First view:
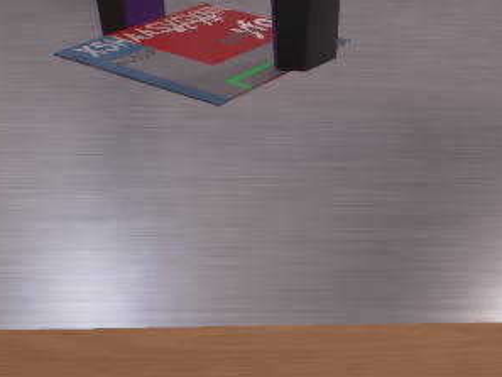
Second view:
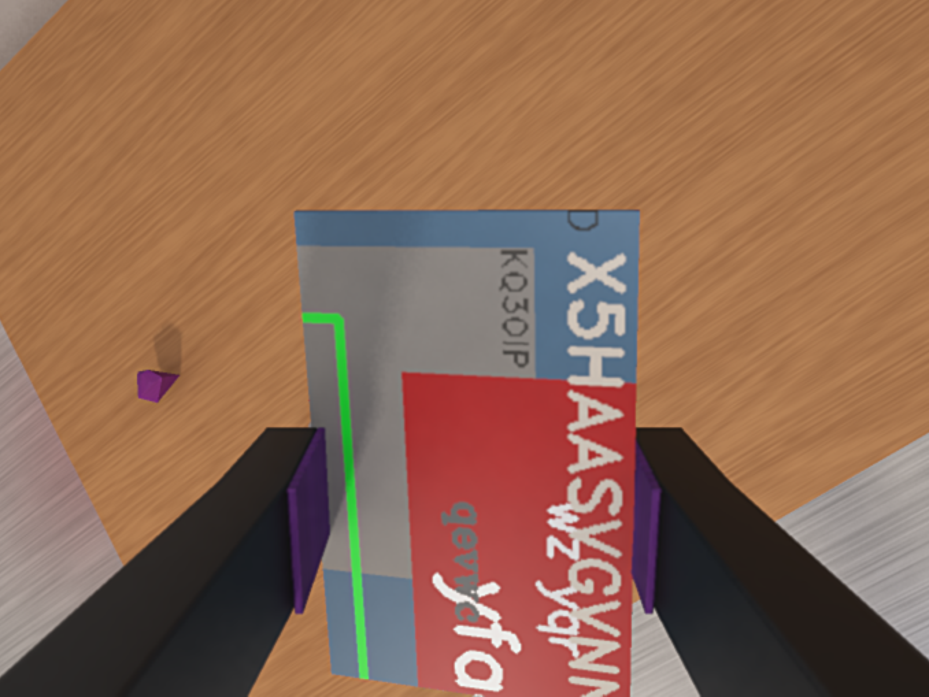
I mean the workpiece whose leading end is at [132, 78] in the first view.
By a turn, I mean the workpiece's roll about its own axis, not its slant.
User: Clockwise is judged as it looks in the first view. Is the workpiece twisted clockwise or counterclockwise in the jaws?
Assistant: clockwise
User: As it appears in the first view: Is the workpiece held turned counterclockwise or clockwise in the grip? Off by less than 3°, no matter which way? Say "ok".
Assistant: clockwise
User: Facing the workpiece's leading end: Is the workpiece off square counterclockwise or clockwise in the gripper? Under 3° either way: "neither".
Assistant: clockwise
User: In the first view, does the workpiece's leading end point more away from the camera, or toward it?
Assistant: toward
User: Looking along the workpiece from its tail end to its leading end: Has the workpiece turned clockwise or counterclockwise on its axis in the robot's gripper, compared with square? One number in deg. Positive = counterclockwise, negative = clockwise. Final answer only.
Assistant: 13
